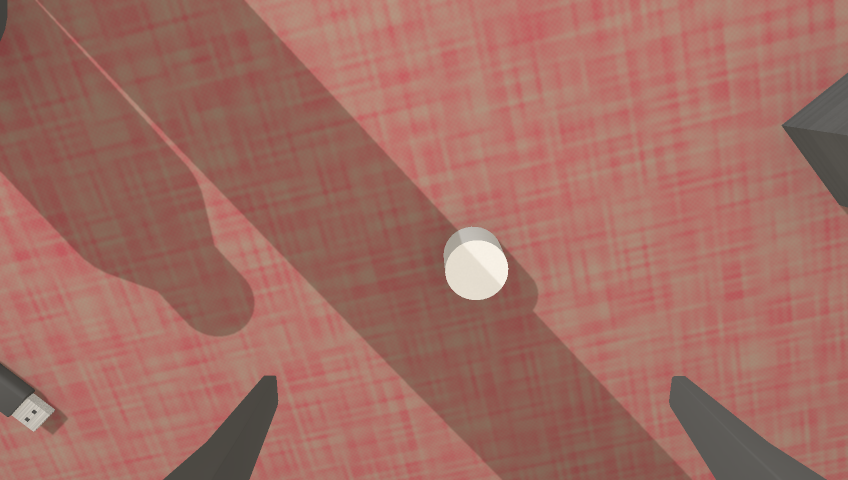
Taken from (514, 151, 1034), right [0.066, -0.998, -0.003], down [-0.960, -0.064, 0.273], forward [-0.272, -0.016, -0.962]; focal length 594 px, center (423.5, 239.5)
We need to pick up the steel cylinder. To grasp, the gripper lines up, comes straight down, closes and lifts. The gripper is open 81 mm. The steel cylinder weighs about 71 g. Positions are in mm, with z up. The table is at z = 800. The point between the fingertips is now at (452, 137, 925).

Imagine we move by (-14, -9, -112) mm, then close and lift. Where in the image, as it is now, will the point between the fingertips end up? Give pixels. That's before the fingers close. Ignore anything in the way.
(470, 277)

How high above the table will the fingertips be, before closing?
13 mm

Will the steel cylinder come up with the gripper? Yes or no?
Yes

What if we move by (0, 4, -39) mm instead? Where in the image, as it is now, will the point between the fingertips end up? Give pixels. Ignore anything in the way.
(449, 313)

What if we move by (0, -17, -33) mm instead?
(529, 327)
